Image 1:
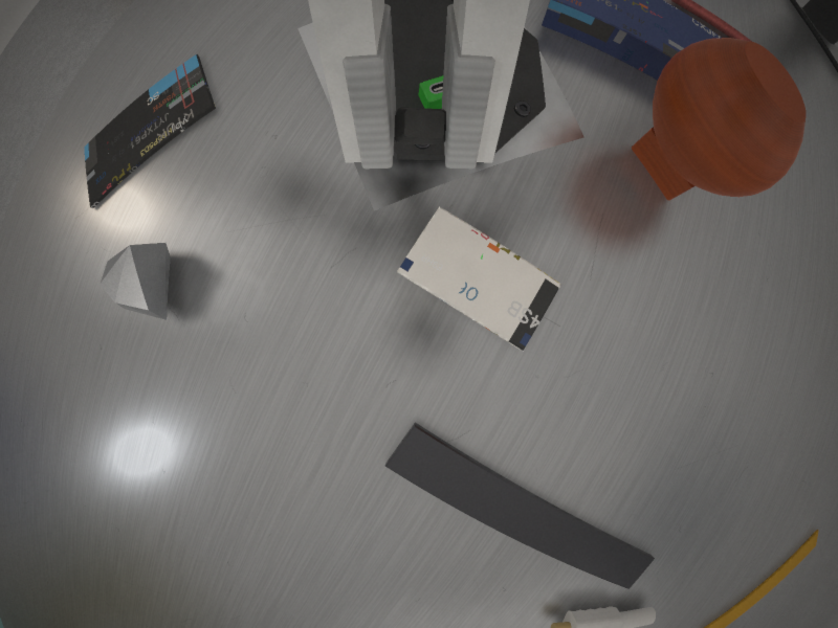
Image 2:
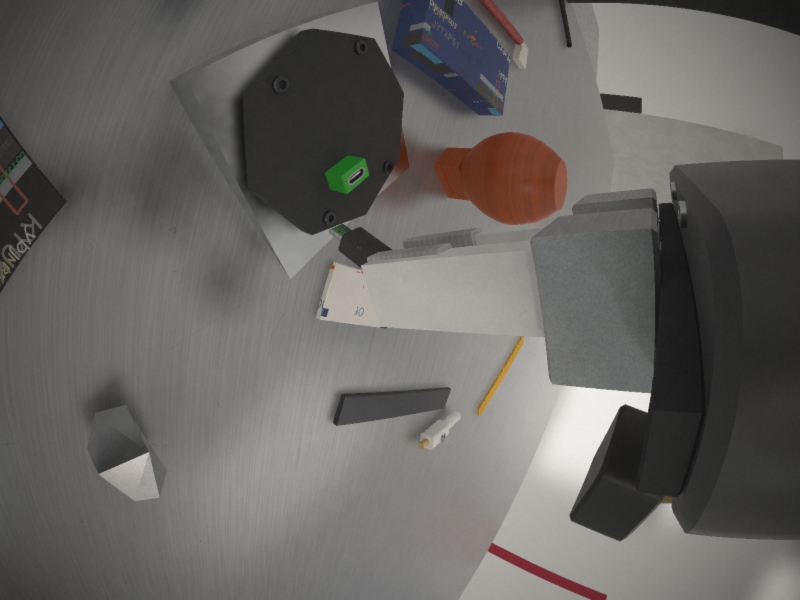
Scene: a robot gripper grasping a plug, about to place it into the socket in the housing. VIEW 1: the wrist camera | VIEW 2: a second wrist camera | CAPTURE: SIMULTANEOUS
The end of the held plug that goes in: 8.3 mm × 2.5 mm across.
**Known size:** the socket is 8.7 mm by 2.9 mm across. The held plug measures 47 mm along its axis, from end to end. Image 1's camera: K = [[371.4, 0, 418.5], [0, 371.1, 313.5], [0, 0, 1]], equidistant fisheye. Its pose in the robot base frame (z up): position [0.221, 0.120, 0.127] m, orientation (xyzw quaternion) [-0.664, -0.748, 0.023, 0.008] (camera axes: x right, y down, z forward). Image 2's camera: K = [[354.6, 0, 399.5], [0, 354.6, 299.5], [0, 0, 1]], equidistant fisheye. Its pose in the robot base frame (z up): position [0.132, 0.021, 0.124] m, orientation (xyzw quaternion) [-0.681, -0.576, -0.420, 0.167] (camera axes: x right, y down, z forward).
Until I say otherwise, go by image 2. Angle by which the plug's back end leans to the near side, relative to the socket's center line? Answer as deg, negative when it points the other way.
-11
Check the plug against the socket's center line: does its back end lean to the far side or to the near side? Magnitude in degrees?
far side, 11 degrees
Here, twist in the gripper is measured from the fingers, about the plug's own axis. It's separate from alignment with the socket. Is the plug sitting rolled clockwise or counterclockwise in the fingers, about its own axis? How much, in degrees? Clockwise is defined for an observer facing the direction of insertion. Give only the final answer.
clockwise, 2 degrees
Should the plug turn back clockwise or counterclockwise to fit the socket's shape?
counterclockwise
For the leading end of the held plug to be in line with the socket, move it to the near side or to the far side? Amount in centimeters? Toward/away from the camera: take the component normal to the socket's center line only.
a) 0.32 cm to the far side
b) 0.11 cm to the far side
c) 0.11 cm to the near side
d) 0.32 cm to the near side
a
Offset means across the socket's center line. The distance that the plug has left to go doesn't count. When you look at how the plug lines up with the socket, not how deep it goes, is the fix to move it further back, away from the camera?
Yes
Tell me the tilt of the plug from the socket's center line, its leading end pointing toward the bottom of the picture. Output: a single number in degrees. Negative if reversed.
-16
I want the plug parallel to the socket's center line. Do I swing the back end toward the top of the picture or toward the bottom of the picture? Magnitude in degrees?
up, 16 degrees
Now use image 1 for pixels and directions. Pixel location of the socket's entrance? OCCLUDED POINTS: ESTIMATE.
[443, 86]
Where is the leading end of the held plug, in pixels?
[408, 132]
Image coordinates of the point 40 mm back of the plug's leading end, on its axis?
[421, 125]
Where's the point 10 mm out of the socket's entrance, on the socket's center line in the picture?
[446, 72]
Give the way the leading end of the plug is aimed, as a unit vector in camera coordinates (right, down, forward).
[-0.10, -0.43, 0.90]
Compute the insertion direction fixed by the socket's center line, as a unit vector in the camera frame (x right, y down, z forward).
[-0.05, -0.12, 0.99]
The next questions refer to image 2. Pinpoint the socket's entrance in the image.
[356, 176]
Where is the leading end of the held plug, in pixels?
[336, 228]
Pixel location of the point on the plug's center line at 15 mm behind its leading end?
[364, 249]
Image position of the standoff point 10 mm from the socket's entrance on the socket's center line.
[376, 180]
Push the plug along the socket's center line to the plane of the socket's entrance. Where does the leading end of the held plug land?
[334, 228]
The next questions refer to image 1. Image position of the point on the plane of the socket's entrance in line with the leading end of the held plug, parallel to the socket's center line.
[408, 133]
